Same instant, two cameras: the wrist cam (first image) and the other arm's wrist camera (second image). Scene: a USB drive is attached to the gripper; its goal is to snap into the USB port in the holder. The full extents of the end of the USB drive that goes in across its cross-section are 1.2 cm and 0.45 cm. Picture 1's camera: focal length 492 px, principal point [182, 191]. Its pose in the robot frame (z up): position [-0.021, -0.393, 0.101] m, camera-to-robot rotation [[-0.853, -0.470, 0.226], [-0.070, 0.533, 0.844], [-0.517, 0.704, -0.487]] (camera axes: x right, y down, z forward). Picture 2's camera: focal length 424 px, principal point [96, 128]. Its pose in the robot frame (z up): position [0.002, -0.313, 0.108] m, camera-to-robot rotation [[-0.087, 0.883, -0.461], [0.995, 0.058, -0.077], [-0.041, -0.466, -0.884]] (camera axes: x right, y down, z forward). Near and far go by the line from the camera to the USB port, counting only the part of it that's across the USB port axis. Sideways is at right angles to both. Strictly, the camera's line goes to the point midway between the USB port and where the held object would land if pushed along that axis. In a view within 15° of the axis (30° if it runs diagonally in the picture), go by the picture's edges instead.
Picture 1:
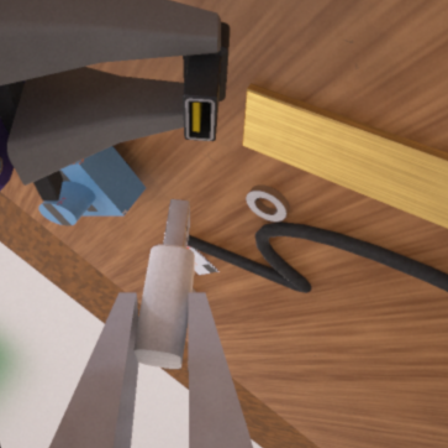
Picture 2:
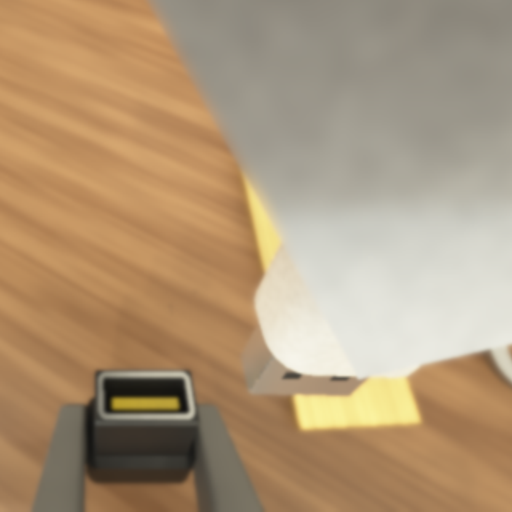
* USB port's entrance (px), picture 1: [199, 120]
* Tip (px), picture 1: [180, 211]
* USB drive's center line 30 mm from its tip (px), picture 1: [161, 338]
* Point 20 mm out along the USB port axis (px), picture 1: [191, 195]
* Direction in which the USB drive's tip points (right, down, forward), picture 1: [0.13, -0.85, 0.51]
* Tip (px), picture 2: [293, 375]
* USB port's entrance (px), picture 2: [145, 394]
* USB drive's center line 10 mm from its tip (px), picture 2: [322, 336]
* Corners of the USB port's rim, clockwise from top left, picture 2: [102, 376], [184, 376], [190, 414], [103, 414]
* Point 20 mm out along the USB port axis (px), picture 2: [157, 325]
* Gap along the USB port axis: 14 mm
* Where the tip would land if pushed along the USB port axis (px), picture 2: [264, 419]
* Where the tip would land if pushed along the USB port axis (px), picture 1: [186, 163]
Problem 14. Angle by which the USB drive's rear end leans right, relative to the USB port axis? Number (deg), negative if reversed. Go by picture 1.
-1
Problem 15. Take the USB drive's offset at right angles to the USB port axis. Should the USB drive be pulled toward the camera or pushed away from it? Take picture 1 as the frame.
pulled
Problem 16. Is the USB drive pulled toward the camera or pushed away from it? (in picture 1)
pushed
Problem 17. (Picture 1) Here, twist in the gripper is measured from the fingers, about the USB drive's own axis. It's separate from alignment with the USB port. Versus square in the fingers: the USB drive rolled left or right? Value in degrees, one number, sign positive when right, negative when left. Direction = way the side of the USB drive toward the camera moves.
0
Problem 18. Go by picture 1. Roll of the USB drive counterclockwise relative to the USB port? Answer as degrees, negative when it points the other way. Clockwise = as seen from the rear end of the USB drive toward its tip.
-1
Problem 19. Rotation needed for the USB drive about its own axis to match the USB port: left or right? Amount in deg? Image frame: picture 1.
Left, 1 degree
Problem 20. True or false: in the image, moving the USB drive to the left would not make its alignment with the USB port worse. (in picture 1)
False
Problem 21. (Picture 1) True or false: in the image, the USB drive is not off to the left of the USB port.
False
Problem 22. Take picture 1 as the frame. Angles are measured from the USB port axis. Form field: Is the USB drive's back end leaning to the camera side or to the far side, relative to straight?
The back end leans 2° to the far side.
